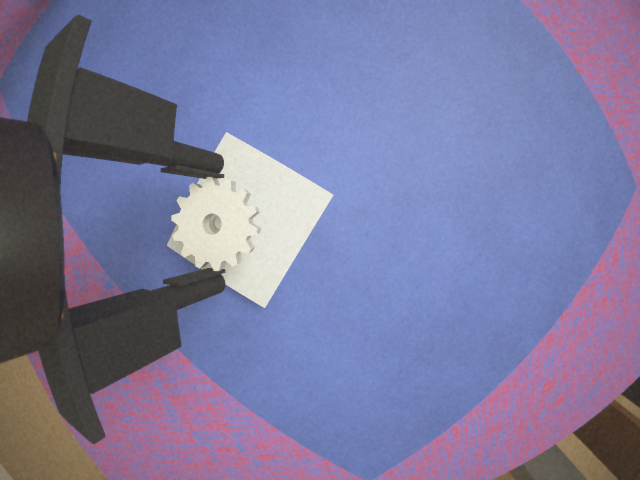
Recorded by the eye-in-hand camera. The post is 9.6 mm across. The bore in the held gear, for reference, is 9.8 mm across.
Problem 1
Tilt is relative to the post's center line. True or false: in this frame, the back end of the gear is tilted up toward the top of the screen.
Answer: True
